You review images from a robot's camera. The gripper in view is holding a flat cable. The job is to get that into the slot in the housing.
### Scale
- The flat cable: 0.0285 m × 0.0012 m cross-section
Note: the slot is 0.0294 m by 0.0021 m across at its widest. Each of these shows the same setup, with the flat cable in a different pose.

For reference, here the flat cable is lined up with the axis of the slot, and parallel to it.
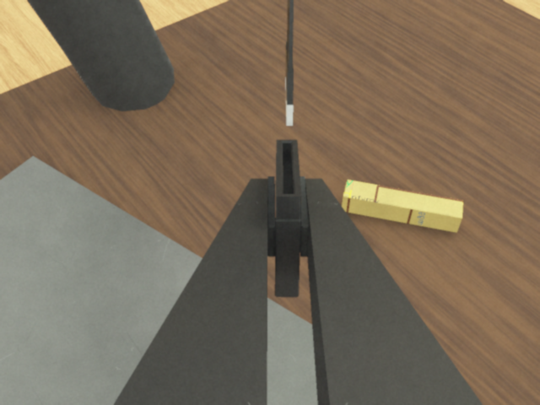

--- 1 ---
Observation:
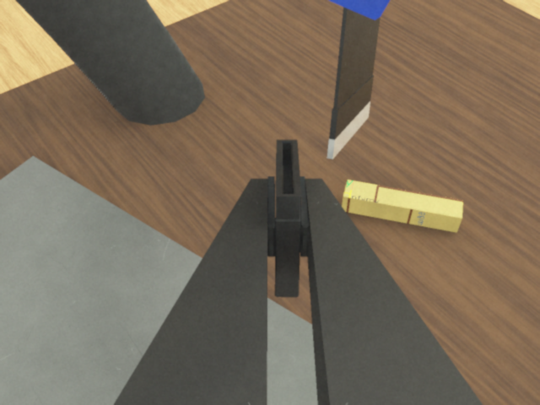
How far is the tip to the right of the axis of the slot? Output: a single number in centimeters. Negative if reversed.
1.32
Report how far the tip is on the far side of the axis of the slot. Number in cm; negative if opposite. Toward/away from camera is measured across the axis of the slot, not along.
0.12
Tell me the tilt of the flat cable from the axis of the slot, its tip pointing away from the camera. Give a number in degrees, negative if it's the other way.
1
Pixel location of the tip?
(349, 135)
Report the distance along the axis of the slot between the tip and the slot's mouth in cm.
0.67 cm

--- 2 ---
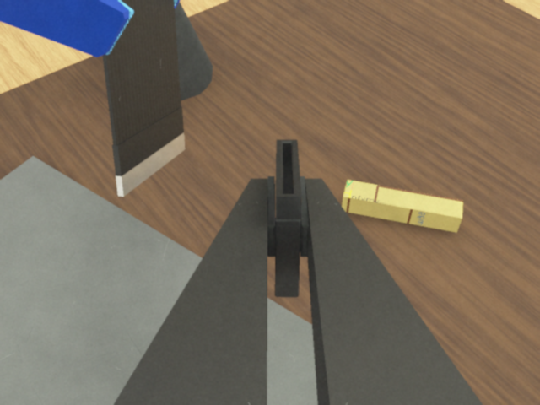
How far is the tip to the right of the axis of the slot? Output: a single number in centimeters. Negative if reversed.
-2.83
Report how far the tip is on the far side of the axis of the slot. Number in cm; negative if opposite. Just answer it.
-0.44
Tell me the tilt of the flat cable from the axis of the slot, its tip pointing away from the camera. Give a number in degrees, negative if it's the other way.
-2
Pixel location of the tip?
(154, 170)
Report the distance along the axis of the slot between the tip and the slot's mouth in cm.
0.15 cm

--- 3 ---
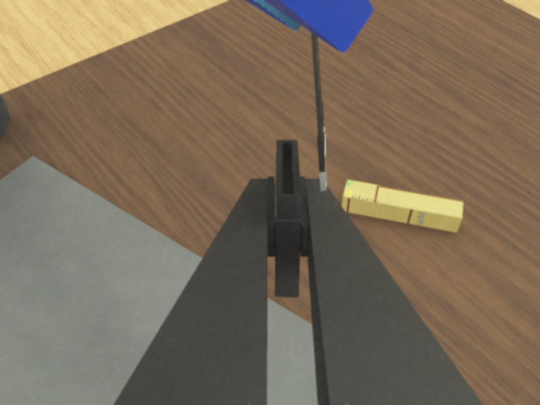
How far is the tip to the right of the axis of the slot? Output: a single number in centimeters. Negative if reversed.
0.78
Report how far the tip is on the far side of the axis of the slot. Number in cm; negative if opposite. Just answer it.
0.07
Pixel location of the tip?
(323, 163)
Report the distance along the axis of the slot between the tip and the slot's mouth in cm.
0.03 cm
